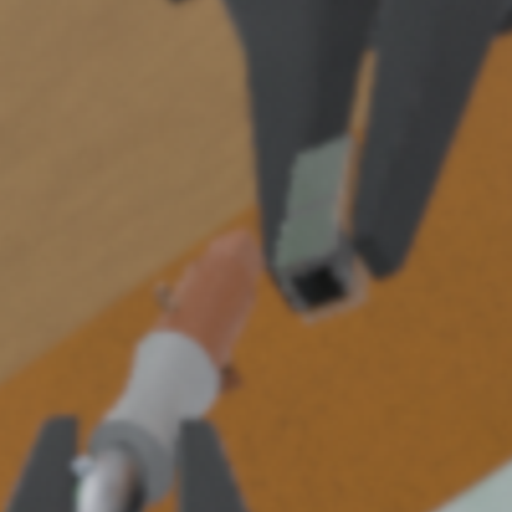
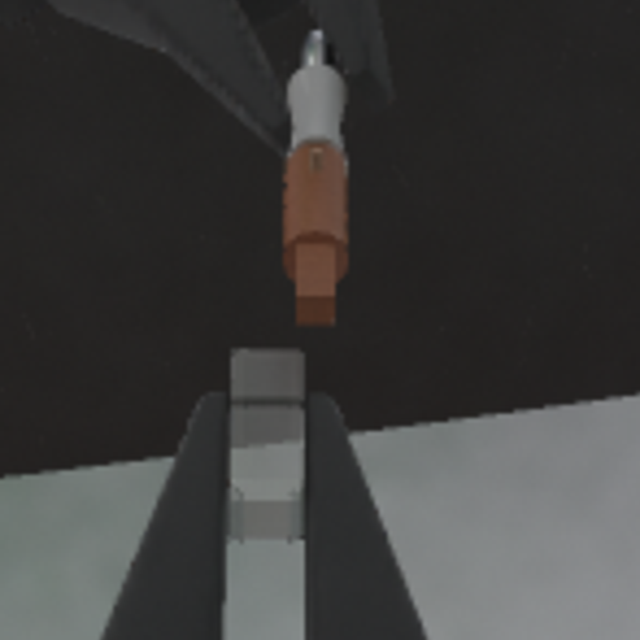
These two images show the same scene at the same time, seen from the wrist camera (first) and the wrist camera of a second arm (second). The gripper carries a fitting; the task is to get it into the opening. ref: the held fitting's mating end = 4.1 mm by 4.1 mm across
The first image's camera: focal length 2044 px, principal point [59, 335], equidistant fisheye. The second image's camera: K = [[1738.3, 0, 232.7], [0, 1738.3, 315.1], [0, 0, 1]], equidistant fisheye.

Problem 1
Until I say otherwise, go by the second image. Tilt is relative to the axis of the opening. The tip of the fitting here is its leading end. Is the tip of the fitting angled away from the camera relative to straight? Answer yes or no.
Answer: yes
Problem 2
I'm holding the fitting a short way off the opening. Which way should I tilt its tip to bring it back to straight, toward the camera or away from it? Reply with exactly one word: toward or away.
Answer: toward
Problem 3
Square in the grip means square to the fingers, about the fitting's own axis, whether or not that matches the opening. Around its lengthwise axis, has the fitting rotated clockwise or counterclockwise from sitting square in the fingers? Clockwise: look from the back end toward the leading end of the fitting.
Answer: Counterclockwise
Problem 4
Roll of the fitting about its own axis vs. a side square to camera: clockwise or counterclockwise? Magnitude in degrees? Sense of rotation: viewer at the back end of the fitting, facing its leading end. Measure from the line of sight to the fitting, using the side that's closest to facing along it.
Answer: Can't tell exactly from this view: probably between 11.0° clockwise and 21.0° counterclockwise. I'd look again from closer, or from another side.
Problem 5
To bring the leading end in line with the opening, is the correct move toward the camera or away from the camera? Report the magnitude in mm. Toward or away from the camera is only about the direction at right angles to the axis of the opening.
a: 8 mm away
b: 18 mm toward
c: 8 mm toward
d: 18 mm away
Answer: a
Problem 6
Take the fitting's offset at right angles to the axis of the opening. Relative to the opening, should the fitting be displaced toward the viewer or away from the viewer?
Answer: Away from the viewer
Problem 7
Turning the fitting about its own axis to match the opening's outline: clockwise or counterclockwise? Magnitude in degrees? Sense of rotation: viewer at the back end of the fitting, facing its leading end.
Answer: Unclear from this view: somewhere between 10.0° clockwise and 22.0° counterclockwise. A closer look or another angle would help.
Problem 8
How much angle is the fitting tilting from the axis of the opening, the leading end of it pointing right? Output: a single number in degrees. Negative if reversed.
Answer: -1.5
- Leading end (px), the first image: [239, 249]
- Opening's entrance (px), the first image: [318, 287]
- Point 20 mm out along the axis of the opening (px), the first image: [296, 409]
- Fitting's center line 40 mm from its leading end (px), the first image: [131, 460]
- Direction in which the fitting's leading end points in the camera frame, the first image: [0.30, -0.48, 0.82]
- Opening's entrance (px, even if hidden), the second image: [267, 376]
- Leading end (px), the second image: [315, 310]
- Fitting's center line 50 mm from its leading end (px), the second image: [316, 53]
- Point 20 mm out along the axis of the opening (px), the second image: [267, 279]
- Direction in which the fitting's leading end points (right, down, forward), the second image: [-0.04, 0.65, -0.76]
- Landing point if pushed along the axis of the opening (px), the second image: [315, 313]
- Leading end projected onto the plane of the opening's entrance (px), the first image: [240, 247]
